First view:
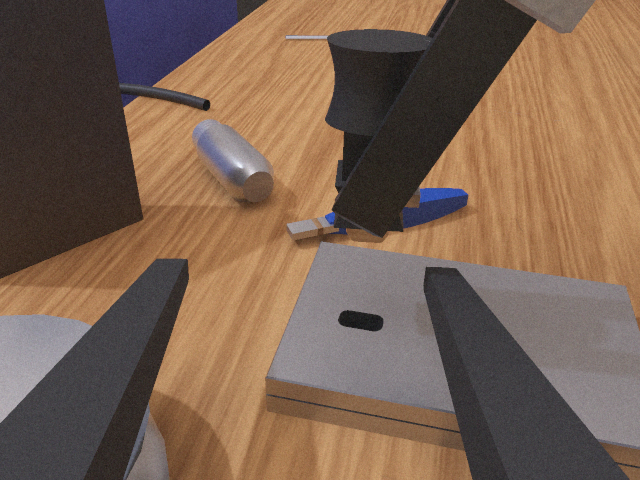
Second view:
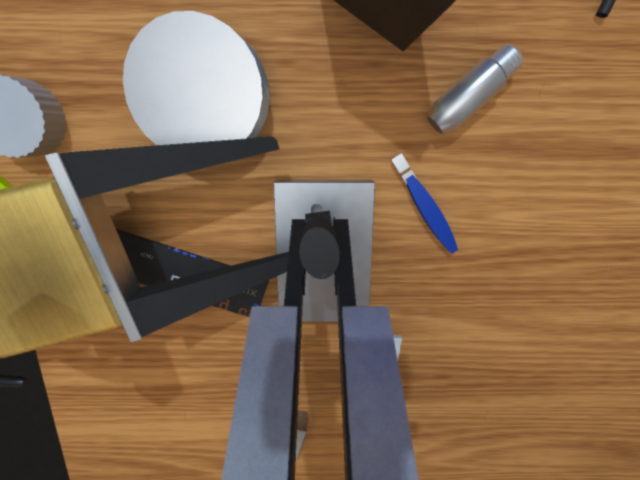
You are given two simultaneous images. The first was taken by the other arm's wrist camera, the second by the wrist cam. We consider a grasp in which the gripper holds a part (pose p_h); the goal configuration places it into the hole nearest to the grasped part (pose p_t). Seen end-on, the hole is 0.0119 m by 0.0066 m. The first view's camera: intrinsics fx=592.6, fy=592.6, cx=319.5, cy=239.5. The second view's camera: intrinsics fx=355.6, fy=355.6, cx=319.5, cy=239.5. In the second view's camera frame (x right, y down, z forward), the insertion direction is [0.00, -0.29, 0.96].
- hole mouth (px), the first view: [360, 320]
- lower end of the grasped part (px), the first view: [367, 237]
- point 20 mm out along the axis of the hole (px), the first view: [365, 259]
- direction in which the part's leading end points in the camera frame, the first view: [-0.02, 0.82, 0.57]
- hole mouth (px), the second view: [316, 213]
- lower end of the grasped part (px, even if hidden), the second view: [319, 224]
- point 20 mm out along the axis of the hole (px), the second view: [316, 222]
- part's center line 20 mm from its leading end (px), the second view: [319, 234]
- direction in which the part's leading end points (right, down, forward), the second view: [0.00, -0.29, 0.96]
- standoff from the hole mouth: 25.4 mm
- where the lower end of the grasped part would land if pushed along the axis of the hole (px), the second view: [319, 213]
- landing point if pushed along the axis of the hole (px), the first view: [361, 316]
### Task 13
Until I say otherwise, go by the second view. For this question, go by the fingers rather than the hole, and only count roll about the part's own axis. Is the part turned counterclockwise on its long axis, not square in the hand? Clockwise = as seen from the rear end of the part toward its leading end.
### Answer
yes
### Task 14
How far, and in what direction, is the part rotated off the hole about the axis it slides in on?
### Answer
8.1 degrees counterclockwise
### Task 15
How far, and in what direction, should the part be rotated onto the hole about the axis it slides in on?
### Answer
8.1 degrees clockwise
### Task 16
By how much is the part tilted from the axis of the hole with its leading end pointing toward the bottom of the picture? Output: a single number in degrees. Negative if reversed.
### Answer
0.0
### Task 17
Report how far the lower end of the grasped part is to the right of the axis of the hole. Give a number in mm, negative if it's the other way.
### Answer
1.7
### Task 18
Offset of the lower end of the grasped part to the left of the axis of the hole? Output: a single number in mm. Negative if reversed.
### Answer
-1.7
